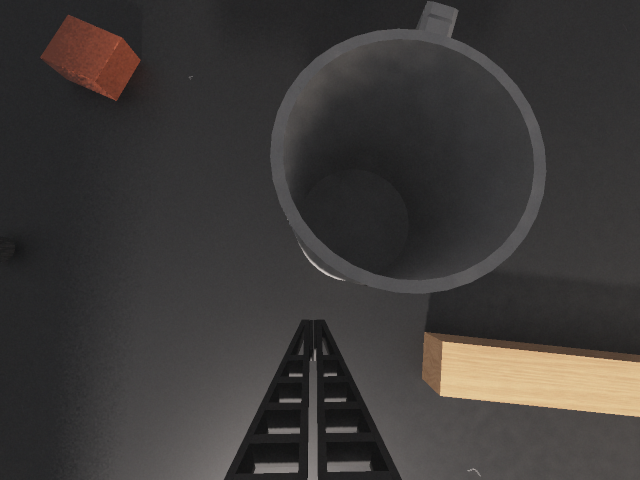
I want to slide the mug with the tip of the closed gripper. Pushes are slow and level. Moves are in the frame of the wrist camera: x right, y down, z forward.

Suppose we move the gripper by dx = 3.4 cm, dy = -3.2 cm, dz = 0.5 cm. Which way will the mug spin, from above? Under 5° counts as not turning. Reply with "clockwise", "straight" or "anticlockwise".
anticlockwise

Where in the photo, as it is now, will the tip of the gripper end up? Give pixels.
[387, 252]

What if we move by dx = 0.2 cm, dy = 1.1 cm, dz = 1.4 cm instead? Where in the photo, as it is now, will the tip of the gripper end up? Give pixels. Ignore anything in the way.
[317, 340]

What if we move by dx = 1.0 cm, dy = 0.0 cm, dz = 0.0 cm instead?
[336, 325]

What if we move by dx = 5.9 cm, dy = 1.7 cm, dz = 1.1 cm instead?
[436, 353]

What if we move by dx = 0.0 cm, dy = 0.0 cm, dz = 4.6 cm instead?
[315, 301]

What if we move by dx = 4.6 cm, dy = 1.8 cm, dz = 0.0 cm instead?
[419, 366]

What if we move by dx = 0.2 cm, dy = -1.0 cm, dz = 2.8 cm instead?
[318, 291]

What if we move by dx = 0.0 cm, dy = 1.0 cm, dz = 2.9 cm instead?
[314, 326]
